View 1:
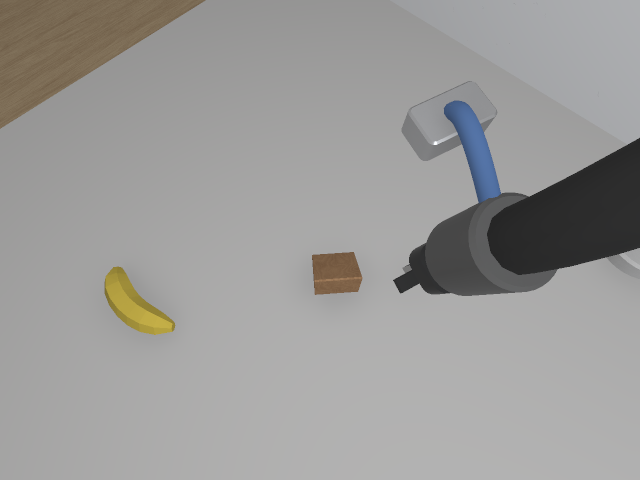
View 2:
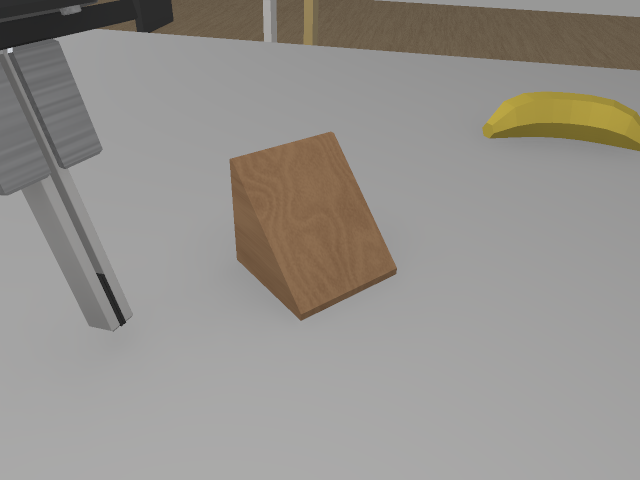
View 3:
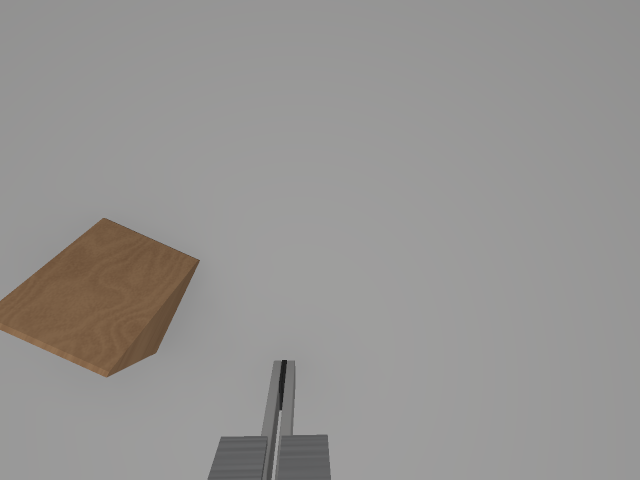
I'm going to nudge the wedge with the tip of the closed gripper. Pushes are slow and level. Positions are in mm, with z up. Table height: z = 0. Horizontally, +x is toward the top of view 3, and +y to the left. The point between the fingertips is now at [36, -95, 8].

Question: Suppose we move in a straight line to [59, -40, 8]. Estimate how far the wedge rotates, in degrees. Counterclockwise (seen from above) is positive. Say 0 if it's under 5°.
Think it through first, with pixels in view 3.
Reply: The push goes from [284, 372] to [153, 317].
In view 3, it goes mostly left.
The center of mass is at [107, 300]. Projected to the push's height, it's at [116, 299].
The push's line passes through the center of mass.
Pushing left, through the center of mass, slides it with almost no turn.
Answer: 0
